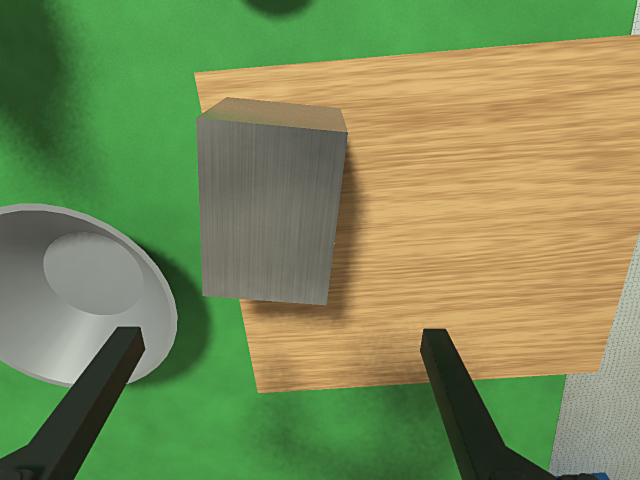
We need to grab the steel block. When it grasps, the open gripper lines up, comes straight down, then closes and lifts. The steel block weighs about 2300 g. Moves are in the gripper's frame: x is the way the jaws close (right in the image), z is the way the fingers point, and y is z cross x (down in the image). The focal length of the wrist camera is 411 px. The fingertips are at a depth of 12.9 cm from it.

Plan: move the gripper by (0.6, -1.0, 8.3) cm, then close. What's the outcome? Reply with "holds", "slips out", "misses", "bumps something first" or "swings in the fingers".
bumps something first

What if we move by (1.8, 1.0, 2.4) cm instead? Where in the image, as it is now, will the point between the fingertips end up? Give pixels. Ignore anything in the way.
(334, 317)

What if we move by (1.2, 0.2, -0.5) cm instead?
(320, 355)

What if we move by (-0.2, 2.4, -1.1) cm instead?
(276, 422)
